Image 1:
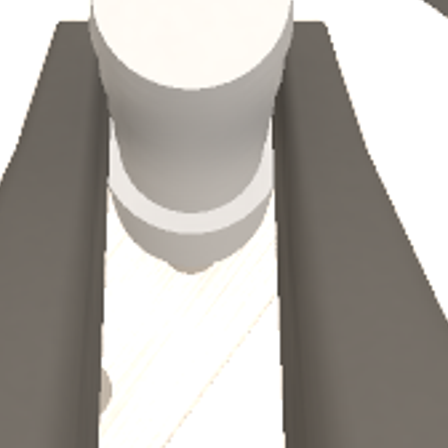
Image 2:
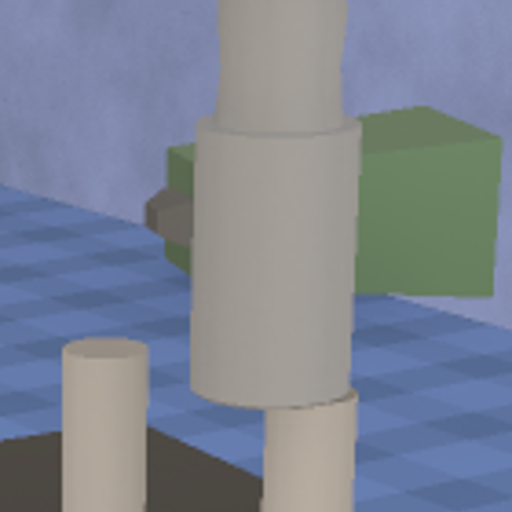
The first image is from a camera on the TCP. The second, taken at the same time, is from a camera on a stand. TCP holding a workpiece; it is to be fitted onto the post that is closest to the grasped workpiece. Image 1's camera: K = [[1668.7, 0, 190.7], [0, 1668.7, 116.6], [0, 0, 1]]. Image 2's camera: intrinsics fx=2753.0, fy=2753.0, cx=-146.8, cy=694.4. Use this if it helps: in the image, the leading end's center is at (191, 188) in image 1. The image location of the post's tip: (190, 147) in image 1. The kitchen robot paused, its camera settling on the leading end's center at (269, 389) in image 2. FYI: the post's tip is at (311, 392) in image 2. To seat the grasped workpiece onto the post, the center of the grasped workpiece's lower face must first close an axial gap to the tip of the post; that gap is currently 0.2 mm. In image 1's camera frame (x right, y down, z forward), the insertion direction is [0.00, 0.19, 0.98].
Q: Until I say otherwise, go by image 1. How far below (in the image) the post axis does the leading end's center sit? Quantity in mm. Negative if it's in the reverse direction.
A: 3.2

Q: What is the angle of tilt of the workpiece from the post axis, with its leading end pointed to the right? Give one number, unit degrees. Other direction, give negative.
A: 0
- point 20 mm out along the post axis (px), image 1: (190, 93)
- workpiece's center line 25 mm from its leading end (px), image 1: (191, 127)
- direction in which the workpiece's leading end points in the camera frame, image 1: [0.00, 0.19, 0.98]
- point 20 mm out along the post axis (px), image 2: (322, 127)
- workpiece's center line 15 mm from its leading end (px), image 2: (276, 193)
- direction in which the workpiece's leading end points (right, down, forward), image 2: [0.02, 0.93, 0.37]
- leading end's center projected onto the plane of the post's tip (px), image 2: (268, 391)
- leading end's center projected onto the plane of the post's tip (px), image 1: (191, 188)
